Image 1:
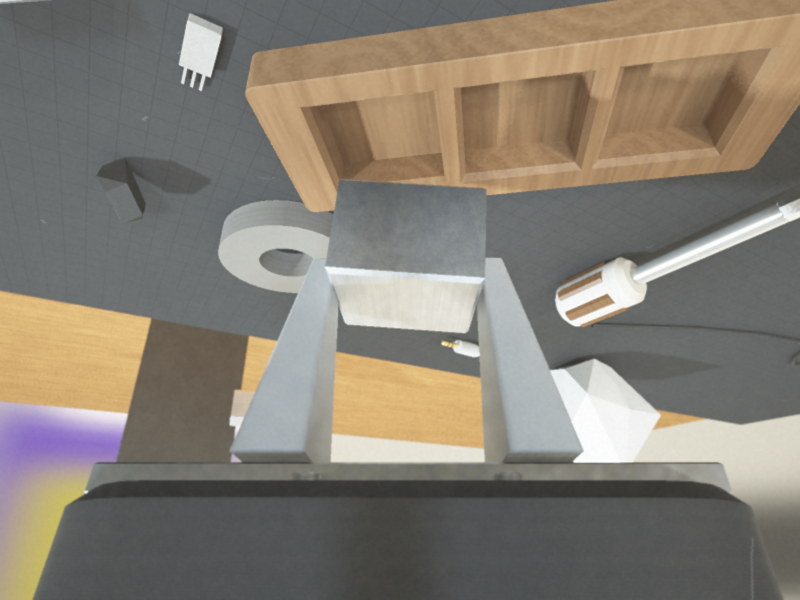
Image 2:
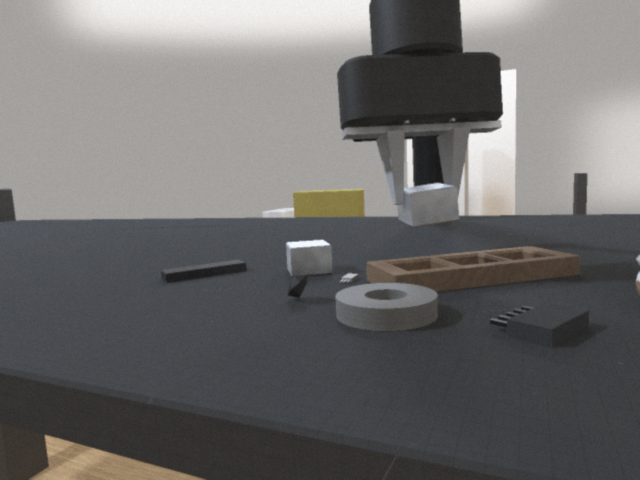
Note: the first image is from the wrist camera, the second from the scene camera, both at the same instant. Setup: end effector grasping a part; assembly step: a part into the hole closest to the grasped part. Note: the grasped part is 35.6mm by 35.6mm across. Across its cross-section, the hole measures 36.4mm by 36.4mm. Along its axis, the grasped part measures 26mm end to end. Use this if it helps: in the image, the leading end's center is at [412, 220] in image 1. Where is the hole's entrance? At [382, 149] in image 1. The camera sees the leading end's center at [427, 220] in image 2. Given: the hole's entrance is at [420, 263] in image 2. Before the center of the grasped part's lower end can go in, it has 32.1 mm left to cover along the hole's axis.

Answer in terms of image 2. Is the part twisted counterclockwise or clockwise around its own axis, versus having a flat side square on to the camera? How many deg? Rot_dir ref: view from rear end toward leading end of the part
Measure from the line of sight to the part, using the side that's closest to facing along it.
counterclockwise, 19.2°

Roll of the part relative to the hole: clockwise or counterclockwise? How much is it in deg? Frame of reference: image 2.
clockwise, 8.0°

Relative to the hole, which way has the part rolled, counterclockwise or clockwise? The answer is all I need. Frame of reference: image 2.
clockwise

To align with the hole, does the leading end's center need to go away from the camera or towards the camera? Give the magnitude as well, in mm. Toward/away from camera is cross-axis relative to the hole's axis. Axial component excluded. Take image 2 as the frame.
towards, 9.1 mm

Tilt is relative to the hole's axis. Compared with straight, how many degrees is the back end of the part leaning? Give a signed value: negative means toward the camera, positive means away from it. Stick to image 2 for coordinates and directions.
-4.9°

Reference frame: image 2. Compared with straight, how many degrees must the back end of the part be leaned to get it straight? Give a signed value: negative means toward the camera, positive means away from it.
+4.9°

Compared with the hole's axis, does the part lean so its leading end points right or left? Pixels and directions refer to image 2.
right

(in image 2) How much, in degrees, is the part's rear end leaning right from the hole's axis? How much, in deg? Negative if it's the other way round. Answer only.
-3.8
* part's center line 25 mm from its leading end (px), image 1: [405, 304]
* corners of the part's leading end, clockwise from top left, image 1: [344, 179], [482, 187], [467, 253], [358, 246]
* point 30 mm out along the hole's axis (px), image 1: [381, 228]
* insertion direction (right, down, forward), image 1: [-0.01, -0.89, 0.45]
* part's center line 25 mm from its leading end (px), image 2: [425, 188]
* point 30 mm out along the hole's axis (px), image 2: [419, 224]
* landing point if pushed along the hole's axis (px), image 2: [428, 261]
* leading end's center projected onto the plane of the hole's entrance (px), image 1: [411, 133]
